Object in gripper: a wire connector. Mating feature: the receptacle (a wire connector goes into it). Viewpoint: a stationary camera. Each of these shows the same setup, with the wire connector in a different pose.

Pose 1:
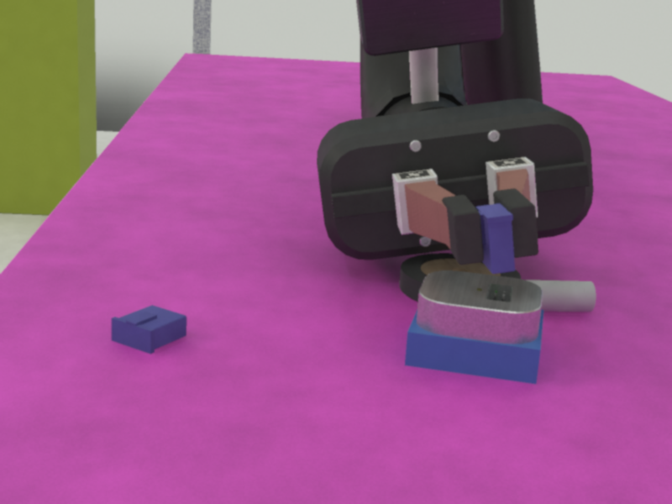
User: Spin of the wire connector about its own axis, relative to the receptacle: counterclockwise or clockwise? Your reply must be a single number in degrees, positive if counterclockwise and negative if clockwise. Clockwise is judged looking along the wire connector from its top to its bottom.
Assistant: 17
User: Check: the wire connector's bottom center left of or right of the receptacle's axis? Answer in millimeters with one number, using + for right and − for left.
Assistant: -1.5
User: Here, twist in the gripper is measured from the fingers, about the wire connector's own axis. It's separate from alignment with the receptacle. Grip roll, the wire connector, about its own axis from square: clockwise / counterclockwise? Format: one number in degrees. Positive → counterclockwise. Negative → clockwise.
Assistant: 2
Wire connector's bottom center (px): (498, 266)

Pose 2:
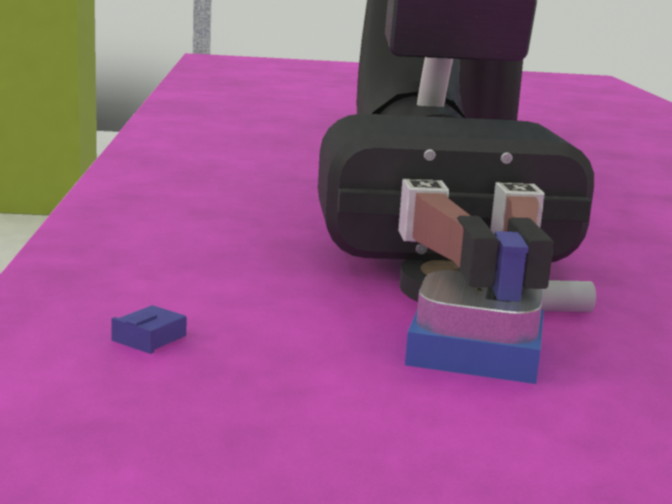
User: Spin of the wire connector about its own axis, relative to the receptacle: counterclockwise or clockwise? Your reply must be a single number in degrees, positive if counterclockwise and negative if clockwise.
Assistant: 13
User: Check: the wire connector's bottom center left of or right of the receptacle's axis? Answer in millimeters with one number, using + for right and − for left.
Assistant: 2.0
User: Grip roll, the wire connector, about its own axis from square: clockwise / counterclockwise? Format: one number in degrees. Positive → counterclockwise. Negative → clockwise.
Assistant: -5
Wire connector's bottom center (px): (505, 292)

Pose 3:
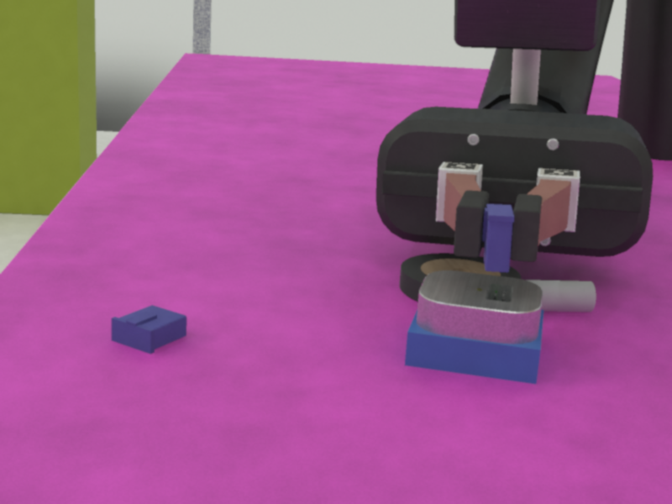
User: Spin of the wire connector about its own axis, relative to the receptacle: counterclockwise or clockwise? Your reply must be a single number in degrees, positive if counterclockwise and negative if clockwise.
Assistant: 6
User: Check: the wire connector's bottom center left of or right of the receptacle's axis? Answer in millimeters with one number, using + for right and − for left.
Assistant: -2.4
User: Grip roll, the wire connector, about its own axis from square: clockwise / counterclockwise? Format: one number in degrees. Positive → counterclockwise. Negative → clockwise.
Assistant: 6
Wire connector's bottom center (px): (496, 265)

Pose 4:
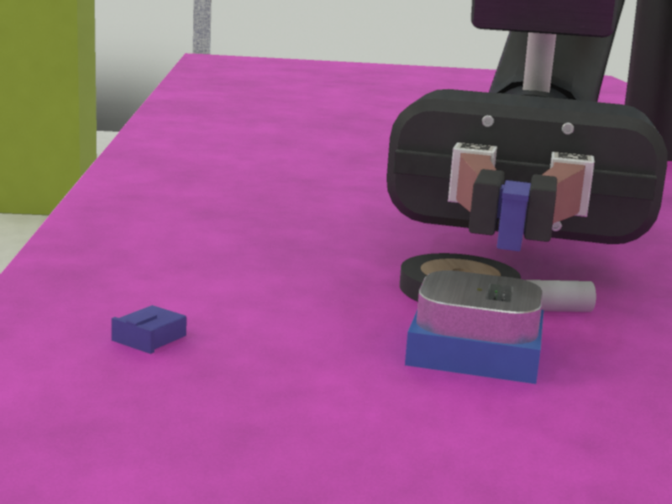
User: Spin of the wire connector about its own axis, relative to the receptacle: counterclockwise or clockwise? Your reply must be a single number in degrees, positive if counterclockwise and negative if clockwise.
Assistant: 0
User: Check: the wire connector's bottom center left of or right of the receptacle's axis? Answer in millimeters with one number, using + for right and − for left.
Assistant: 1.7
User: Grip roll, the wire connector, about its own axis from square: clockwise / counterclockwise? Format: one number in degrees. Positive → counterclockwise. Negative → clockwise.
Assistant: 0
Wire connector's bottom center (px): (509, 243)

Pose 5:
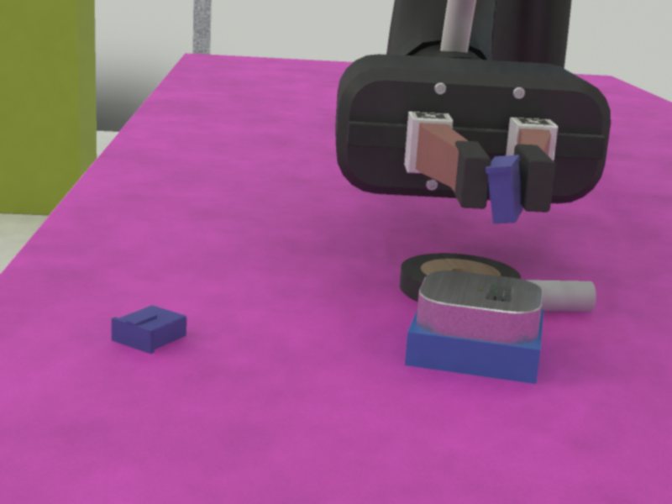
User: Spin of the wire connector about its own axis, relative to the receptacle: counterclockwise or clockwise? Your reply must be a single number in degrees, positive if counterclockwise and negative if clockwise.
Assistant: -5
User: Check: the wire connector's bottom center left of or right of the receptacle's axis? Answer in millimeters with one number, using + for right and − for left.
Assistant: 0.0
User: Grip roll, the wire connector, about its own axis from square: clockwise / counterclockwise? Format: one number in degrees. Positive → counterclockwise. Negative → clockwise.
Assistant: -19
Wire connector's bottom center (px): (508, 217)
